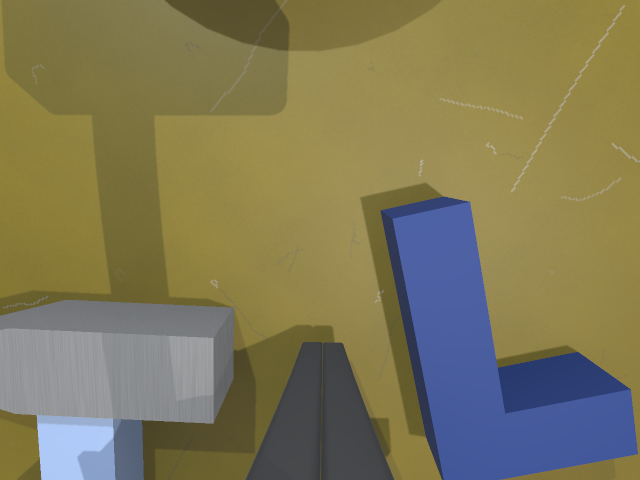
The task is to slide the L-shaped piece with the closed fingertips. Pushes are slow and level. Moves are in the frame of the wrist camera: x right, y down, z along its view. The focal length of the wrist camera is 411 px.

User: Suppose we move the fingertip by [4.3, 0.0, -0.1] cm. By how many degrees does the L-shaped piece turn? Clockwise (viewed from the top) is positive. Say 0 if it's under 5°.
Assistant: 0
